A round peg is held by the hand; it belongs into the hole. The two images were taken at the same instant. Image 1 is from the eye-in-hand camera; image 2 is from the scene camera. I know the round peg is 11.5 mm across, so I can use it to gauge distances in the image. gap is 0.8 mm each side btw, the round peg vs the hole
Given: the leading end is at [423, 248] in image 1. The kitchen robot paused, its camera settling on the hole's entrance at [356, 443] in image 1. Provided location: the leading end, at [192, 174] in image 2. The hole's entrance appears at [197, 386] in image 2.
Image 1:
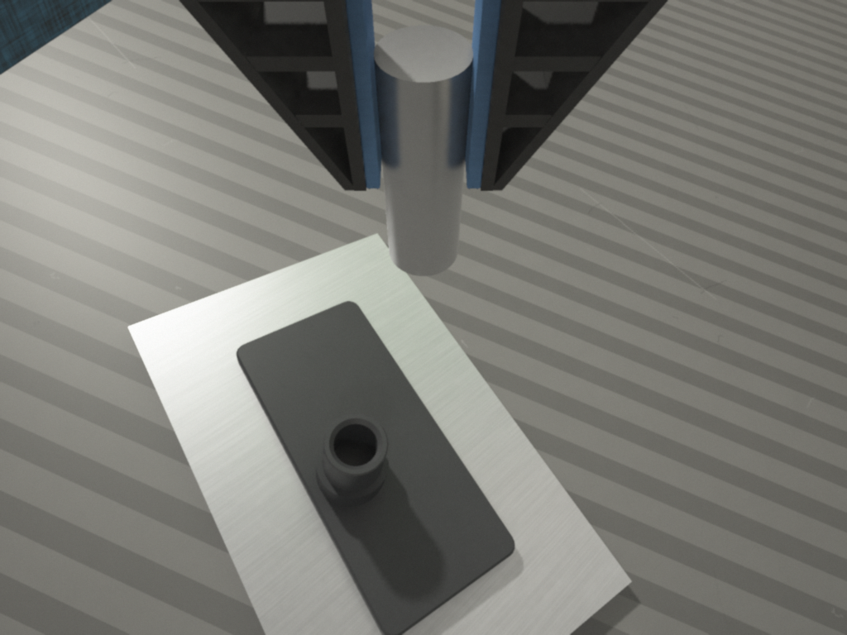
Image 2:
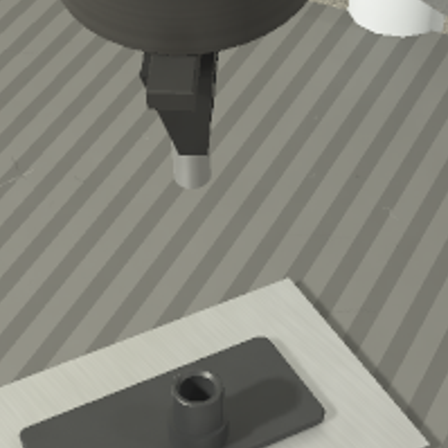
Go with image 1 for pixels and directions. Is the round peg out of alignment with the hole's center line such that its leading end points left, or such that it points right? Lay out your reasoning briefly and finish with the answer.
Leading end at [423, 248]
30 mm back along its center line: [423, 87]
If it were straight, that would be at [463, 92]
The difference has a component of 39.7 px left
At about 8.22 px/mm, that's 39.7 / 8.22 = 4.8 mm
Its top leans asin(4.8 / 30) = 9° that way, so its leading end points right
So: right

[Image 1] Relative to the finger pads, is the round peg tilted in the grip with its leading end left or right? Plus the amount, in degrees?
0 degrees

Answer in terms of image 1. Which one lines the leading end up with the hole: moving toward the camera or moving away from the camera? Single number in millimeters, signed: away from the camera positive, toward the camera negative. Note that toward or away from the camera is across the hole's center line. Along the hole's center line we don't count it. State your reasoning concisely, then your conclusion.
Image 1: leading end at [423, 248], hole at [356, 443]
Image 2: leading end at [192, 174], hole at [197, 386]
Let g be the gap along the axis, d the offset away from image 1's camera, and s the offset to the right in image 1
s ≈ 5.3 mm
In image 1 it looks 32.6 mm out along the axis: 0.35 g + 0.94 d - 0.04 s = 32.6
In image 2 it looks 64.9 mm out along the axis: 0.68 g + 0.19 d + 0.71 s = 64.9
Solving: g = 89.5 mm, d = 1.6 mm
So: -1.6

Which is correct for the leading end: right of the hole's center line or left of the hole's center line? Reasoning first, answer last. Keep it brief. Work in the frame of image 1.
Leading end at [423, 248], hole at [356, 443]
Gap along the axis ≈ 90.0 mm
Pushed straight in, it lands at [374, 441]
Its miss has a component of 18.0 px right
Scale that way ≈ 3.38 px/mm
Offset = 18.0 / 3.38 = 5.3 mm
So: right

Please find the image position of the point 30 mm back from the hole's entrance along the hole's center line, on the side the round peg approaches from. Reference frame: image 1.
[363, 400]

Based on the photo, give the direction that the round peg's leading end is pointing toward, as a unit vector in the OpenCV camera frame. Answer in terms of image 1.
[0.00, 0.55, 0.83]

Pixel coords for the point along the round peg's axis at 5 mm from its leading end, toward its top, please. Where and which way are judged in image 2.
[191, 163]

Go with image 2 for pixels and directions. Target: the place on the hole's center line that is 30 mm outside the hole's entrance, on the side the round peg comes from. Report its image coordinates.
[196, 327]

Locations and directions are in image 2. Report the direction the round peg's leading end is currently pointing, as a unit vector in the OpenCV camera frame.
[0.04, 0.47, 0.88]

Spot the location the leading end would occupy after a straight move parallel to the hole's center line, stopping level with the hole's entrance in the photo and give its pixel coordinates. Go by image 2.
[196, 375]

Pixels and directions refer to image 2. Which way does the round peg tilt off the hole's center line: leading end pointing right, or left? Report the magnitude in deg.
right, 2 degrees
